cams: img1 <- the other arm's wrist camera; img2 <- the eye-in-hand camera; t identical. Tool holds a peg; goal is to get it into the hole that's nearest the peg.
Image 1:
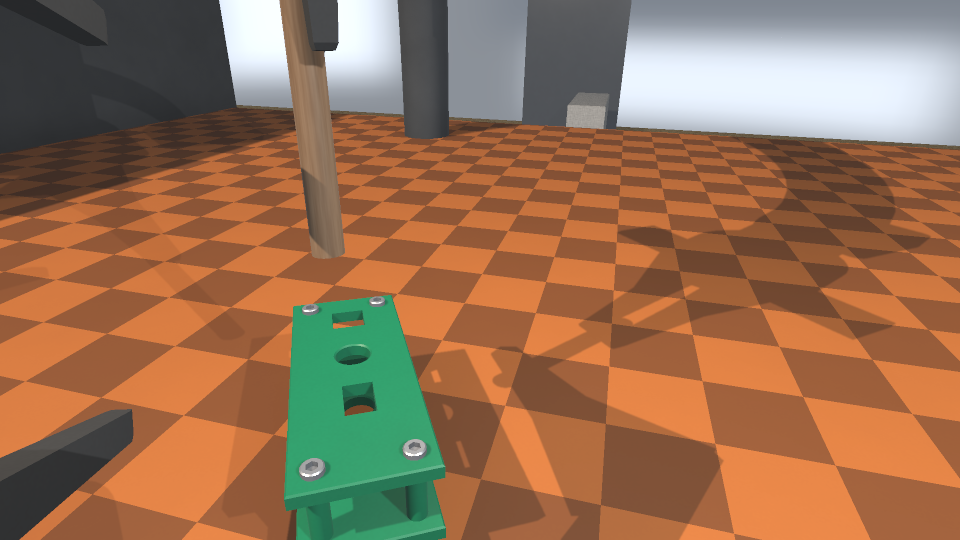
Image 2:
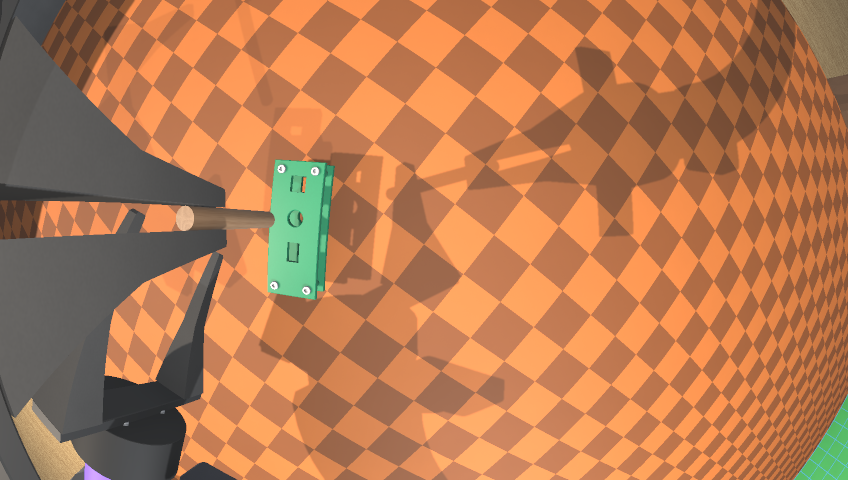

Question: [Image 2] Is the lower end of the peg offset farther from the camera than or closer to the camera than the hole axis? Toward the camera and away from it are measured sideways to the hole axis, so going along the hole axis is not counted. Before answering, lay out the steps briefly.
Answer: Image 2: leading end at (267, 219), hole at (295, 218)
Image 1: leading end at (328, 253), hole at (352, 353)
Let g be the gap along the axis, d the offset away from image 2's camera, and s the offset downward in image 2
s ≈ -1.8 mm
In image 2 it looks 14.1 mm out along the axis: 0.36 g + 0.93 d + 0.01 s = 14.1
In image 1 it looks 26.2 mm out along the axis: 0.84 g - 0.14 d - 0.52 s = 26.2
Solving: g = 30.6 mm, d = 3.3 mm
=> Farther
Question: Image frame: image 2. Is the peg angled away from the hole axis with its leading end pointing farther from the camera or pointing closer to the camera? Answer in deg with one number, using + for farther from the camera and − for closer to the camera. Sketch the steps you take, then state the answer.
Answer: Leading end at (267, 219)
50 mm back along its center line: (212, 218)
If it were straight, that would be at (212, 229)
The difference has a component of 1.2 px closer to the camera
At about 2.09 px/mm, that's 1.2 / 2.09 = 0.6 mm
Its tail end leans asin(0.6 / 50) = 1° that way, so its leading end points farther from the camera
=> +1
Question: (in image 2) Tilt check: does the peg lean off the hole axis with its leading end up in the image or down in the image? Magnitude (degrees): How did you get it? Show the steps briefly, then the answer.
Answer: Leading end at (267, 219)
50 mm back along its center line: (212, 218)
If it were straight, that would be at (212, 229)
The difference has a component of 10.1 px up in the image
At about 2.72 px/mm, that's 10.1 / 2.72 = 3.7 mm
Its tail end leans asin(3.7 / 50) = 4° that way, so its leading end points down in the image
=> 4° down
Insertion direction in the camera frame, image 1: [-0.02, 0.91, 0.41]
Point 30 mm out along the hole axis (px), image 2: (274, 222)
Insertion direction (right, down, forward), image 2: [-0.02, -0.12, 0.99]
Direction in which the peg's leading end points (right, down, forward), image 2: [-0.02, -0.05, 1.00]
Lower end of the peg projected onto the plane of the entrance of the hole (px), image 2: (289, 216)
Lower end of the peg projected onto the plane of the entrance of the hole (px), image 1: (339, 353)
